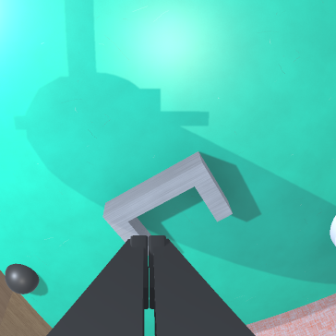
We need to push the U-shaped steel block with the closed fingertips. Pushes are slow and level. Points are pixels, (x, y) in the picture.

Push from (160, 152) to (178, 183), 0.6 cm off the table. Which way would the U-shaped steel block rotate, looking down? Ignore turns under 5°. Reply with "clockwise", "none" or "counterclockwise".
clockwise
